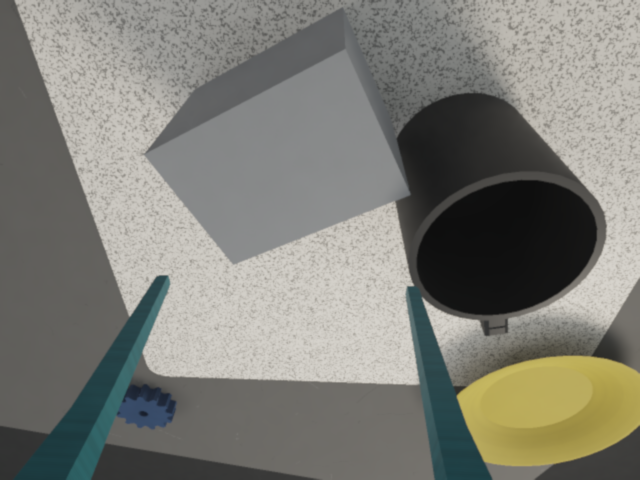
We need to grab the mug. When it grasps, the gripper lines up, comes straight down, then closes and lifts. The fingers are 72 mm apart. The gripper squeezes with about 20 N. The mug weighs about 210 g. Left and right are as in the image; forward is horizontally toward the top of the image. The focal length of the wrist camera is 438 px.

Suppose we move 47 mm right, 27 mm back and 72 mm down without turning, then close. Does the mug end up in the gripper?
Yes
